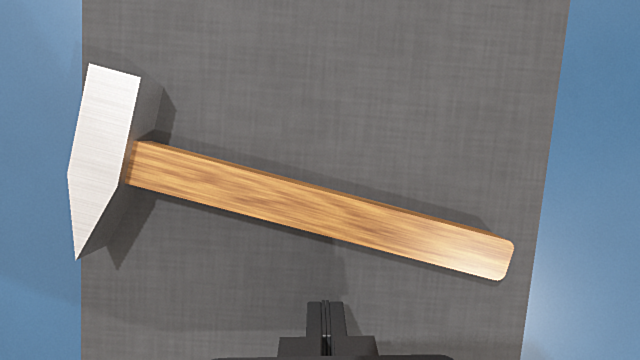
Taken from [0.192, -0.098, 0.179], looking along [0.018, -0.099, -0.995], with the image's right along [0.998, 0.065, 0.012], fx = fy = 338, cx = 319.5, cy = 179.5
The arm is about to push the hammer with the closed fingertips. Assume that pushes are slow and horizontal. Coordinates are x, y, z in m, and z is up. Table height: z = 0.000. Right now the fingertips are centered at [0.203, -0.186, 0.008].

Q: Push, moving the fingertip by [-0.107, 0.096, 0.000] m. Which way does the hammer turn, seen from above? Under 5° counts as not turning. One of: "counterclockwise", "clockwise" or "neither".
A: counterclockwise

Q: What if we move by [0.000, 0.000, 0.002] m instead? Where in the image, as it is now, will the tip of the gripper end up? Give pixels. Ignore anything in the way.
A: [325, 316]

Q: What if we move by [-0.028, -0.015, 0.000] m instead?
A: [270, 337]

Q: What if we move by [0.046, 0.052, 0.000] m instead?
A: [421, 223]

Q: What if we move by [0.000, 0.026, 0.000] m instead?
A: [328, 266]
